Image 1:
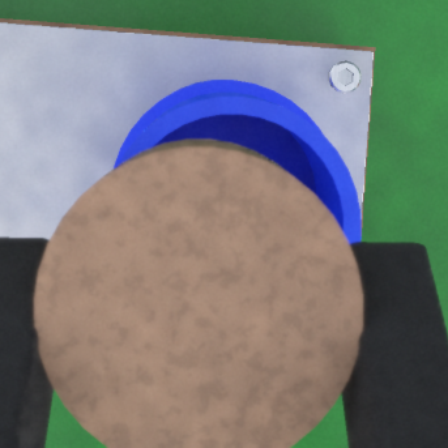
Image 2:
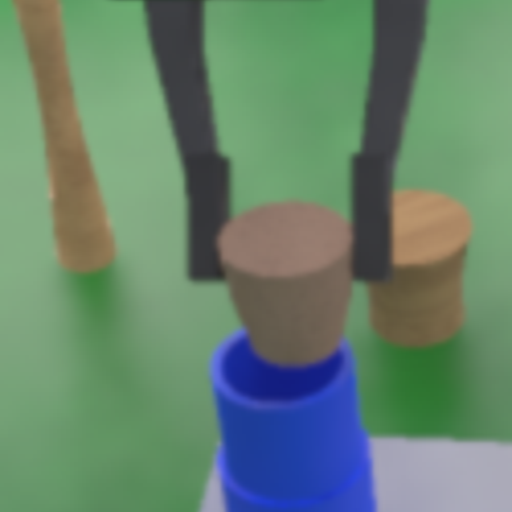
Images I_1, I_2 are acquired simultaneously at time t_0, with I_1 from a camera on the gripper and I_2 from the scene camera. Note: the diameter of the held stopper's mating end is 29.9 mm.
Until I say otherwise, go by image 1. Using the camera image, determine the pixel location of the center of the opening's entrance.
(231, 226)

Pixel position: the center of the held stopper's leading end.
(199, 241)

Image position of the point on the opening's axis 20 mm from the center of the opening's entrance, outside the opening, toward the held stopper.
(237, 256)

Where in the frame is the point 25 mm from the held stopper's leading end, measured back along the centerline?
(198, 298)

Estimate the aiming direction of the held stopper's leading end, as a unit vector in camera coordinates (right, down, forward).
[0.01, -0.02, 1.00]

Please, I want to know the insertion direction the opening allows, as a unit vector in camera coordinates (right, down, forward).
[0.00, 0.02, 1.00]

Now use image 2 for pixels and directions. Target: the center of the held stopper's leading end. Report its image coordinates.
(296, 337)

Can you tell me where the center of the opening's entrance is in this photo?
(281, 362)

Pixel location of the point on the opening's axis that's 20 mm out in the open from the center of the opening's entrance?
(273, 298)

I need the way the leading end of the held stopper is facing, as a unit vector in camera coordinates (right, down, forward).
[0.00, 0.74, 0.67]

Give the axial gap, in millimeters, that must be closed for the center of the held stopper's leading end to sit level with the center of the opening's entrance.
7.3 mm

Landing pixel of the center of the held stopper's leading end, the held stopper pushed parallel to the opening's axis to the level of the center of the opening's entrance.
(299, 360)

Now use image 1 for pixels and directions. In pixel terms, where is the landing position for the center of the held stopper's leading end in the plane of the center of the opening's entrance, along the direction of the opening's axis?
(199, 231)

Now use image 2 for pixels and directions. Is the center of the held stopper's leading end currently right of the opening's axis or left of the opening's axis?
Right

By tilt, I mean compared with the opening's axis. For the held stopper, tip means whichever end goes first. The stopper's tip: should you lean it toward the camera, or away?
away

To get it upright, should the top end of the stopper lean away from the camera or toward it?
toward

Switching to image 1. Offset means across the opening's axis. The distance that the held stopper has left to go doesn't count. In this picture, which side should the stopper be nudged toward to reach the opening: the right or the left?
It should be nudged toward the right.

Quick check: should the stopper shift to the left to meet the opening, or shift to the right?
It should shift to the right.

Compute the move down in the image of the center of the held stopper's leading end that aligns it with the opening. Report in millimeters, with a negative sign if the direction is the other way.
-0.7

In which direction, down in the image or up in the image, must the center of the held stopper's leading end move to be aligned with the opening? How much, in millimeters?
Up, 0.7 mm
